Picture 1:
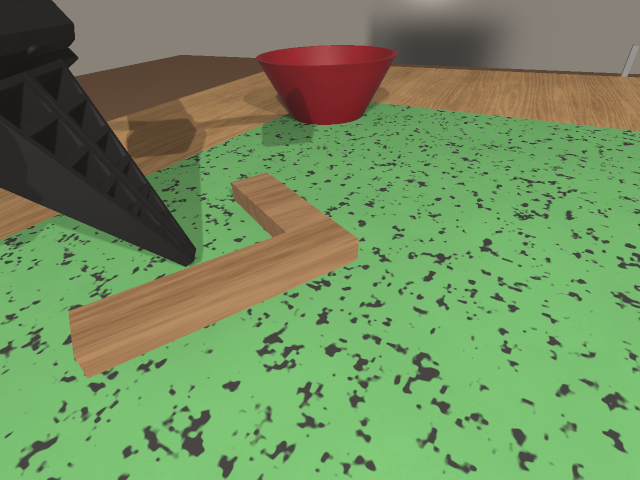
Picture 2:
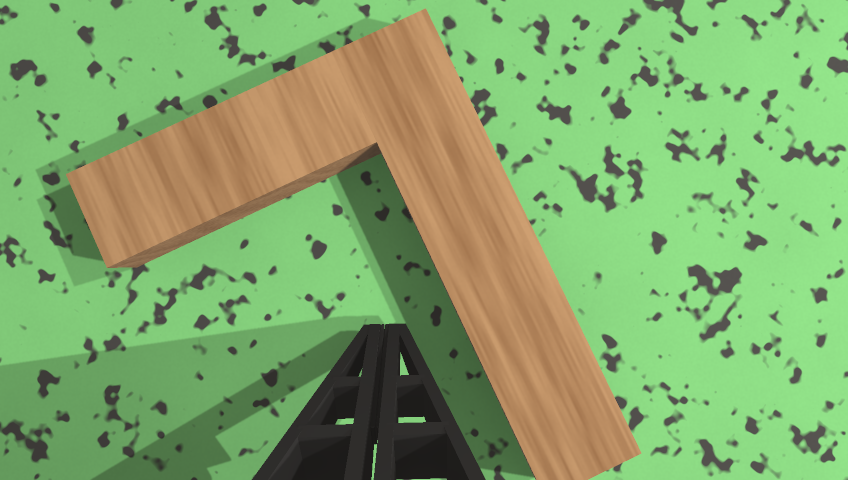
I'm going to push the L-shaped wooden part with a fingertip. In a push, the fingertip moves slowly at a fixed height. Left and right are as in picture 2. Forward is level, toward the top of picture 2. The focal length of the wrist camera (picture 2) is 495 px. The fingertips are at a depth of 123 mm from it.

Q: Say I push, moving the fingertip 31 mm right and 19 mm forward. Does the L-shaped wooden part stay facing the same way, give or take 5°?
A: No.

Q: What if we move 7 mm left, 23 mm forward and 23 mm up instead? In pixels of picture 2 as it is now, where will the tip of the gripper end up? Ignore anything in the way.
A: (342, 235)

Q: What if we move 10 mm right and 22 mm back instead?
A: (424, 423)
